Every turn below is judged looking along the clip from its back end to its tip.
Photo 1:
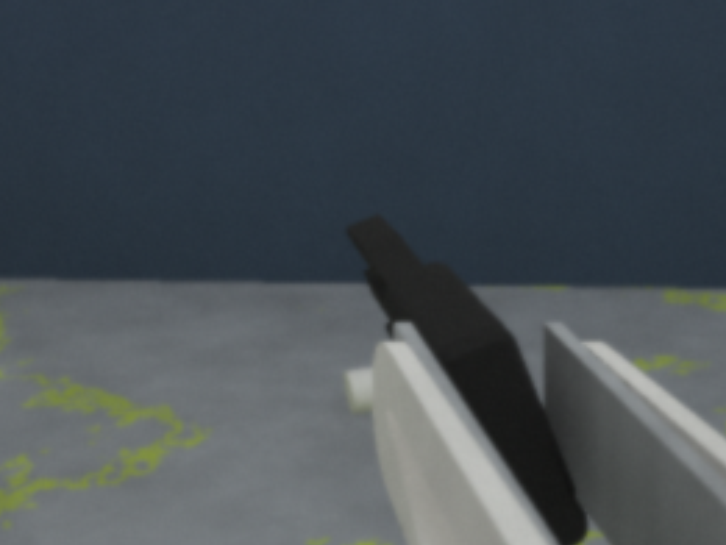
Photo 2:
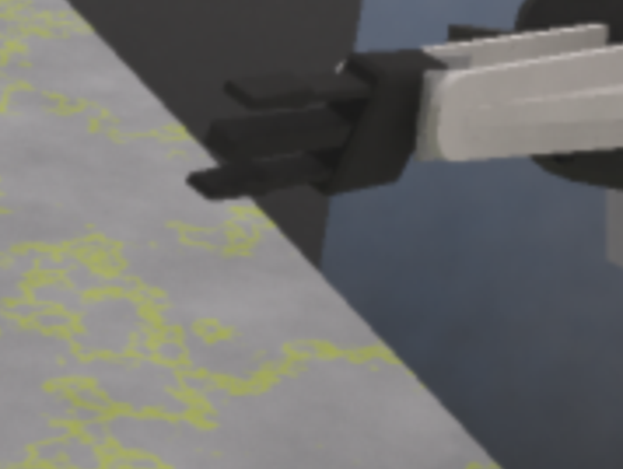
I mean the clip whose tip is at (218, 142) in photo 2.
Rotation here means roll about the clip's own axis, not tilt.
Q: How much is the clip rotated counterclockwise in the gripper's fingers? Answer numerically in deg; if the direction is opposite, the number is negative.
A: 21.9

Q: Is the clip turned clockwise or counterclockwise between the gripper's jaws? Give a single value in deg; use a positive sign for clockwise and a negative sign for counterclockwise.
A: -21.9
